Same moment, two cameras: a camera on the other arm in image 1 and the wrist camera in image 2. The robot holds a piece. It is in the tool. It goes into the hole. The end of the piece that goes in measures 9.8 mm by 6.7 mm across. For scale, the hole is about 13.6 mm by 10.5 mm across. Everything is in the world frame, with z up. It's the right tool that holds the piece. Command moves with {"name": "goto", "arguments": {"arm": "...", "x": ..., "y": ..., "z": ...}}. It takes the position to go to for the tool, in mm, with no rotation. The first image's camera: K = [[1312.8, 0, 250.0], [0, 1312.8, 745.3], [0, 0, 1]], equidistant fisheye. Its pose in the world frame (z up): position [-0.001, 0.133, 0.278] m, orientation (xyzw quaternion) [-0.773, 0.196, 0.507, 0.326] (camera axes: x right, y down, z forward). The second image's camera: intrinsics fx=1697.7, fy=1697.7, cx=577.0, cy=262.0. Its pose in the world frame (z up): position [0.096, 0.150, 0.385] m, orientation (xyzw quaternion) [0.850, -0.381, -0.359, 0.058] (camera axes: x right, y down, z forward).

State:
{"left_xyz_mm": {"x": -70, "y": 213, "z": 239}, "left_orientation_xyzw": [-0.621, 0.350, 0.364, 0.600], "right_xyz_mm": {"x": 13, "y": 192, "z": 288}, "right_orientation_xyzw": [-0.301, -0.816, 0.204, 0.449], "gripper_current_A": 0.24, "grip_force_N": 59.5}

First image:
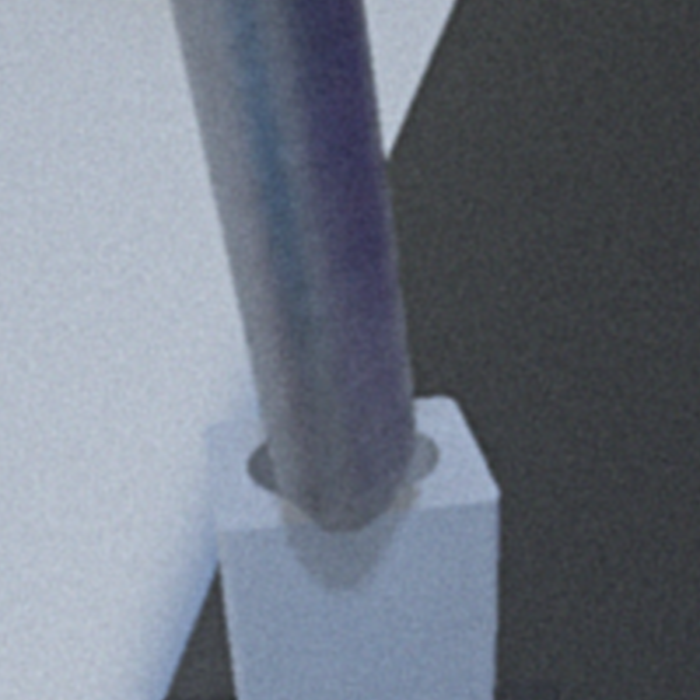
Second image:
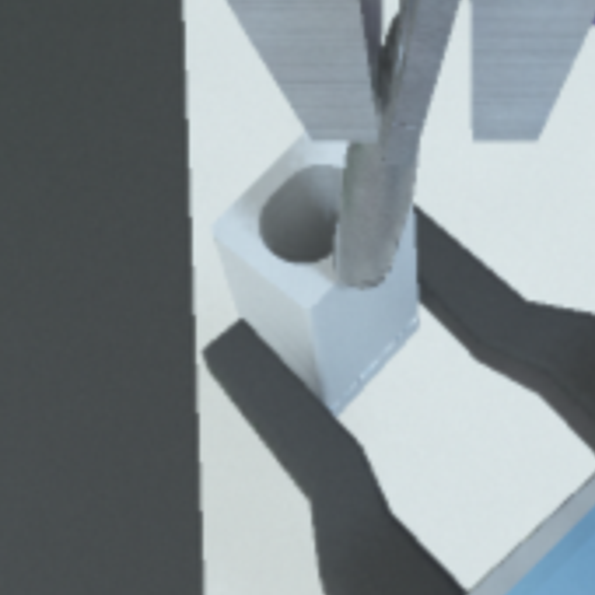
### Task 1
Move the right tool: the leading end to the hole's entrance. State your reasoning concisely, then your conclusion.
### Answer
Now at {"x": 13, "y": 192, "z": 288}
Move by {"x": -2, "y": 8, "z": 0}
x: 13 - 2 = 11
y: 192 + 8 = 200
z: 288 + 0 = 288
Final answer: {"name": "goto", "arguments": {"arm": "right", "x": 11, "y": 200, "z": 288}}
